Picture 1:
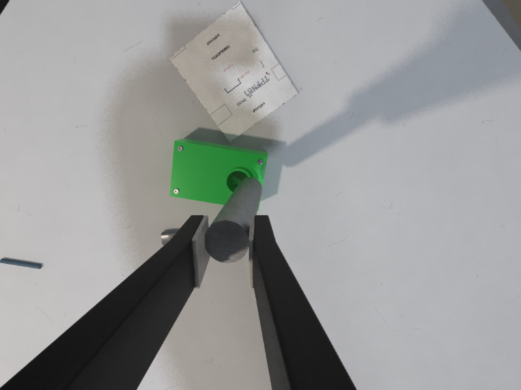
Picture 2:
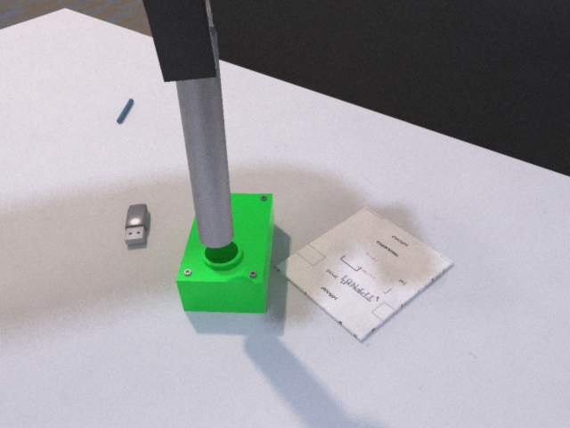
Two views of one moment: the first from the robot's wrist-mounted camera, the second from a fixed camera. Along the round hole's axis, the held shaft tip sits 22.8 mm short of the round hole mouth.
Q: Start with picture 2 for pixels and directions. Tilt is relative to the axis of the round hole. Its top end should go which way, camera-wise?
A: Toward the camera.
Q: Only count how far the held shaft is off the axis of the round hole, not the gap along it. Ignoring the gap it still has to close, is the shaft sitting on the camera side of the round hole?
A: Yes
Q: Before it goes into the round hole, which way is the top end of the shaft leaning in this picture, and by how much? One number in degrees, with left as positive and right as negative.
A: -2°
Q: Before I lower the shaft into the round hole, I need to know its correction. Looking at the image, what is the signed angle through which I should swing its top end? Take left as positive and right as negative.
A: 2°
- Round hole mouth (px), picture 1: [238, 182]
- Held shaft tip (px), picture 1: [250, 188]
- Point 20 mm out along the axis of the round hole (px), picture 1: [235, 187]
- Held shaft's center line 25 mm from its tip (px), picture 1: [246, 196]
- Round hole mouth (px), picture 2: [221, 251]
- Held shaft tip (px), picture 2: [216, 236]
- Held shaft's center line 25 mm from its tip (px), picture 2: [212, 197]
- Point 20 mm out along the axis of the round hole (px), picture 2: [217, 225]
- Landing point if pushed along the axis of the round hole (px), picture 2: [221, 265]
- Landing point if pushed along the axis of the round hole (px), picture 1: [251, 182]
